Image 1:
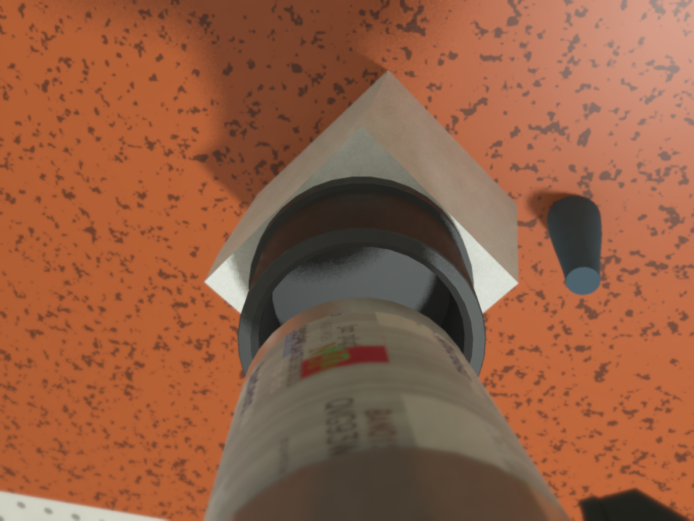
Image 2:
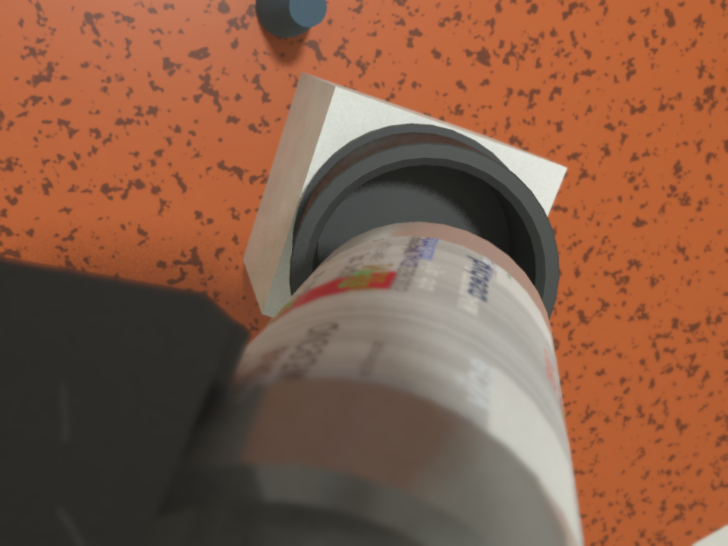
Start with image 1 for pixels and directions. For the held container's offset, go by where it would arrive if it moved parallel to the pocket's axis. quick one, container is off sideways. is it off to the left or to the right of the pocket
to the left

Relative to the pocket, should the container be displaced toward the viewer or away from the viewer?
Away from the viewer

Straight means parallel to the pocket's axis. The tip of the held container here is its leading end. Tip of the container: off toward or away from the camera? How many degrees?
Away, 11°

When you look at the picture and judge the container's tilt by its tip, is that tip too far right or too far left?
The tip is too far left.

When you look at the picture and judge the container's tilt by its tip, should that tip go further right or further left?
The tip should go further right.

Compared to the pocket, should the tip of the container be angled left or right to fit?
Right.
